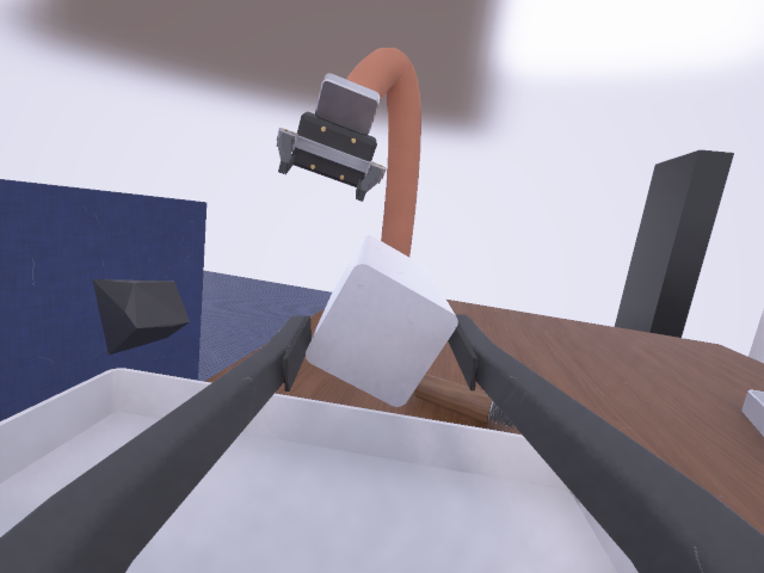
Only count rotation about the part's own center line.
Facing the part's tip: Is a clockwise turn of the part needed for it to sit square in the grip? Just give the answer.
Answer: yes
